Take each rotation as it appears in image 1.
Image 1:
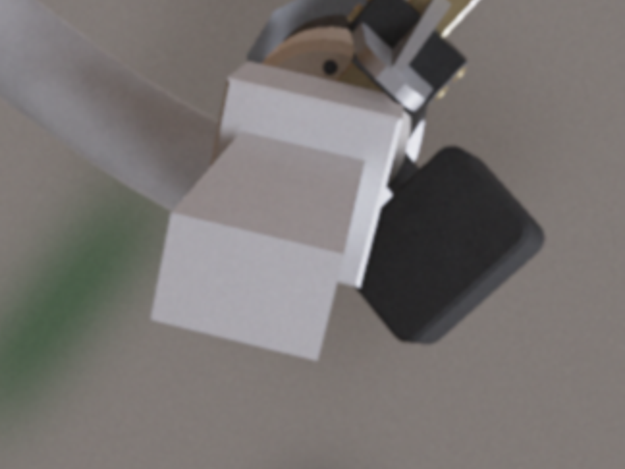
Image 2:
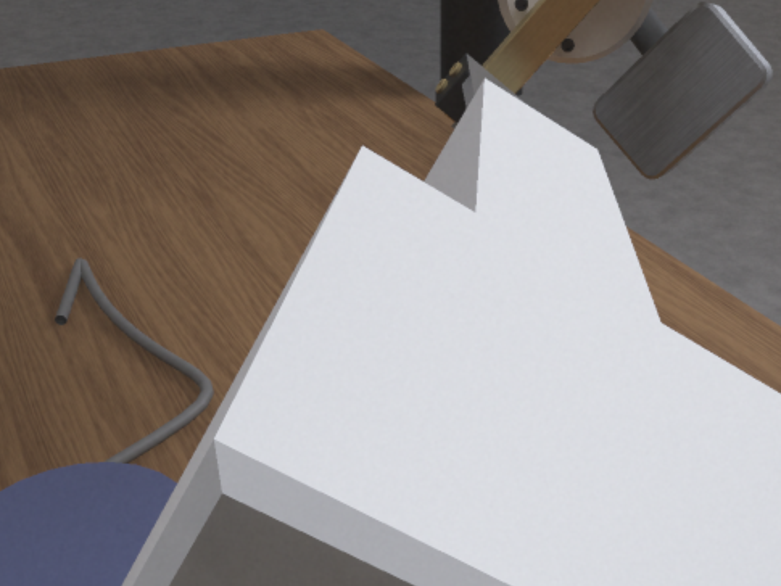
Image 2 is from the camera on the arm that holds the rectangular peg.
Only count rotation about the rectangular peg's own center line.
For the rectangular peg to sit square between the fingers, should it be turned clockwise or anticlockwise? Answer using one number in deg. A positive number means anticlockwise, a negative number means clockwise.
-30

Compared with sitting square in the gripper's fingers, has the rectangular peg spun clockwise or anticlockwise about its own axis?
anticlockwise
